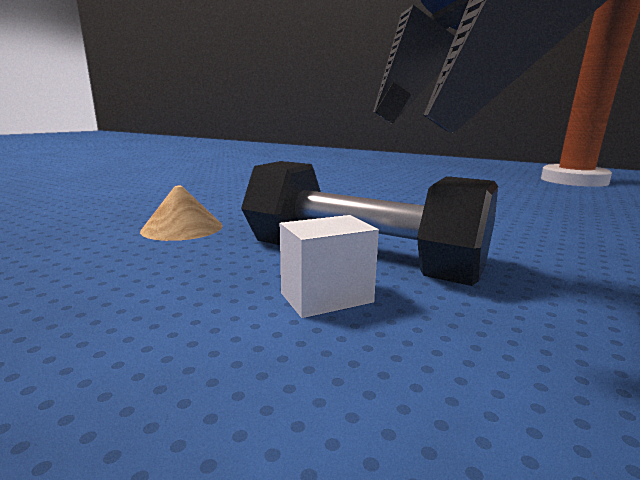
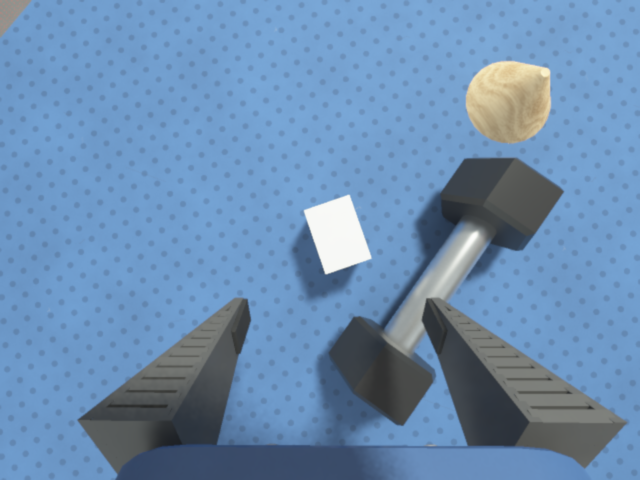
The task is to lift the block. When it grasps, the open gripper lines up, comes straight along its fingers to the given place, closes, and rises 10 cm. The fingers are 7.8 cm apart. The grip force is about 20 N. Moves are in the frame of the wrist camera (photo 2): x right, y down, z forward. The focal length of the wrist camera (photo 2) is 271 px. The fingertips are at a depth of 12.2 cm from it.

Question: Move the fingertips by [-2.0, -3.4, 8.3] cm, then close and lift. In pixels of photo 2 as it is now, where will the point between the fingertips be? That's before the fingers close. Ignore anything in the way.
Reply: [303, 236]

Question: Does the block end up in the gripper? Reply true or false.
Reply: false

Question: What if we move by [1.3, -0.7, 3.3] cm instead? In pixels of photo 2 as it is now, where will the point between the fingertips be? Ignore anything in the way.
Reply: [356, 281]

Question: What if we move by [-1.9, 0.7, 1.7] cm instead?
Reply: [297, 314]

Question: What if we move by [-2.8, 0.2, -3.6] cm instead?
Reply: [255, 344]

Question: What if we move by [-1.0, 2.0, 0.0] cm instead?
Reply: [315, 352]
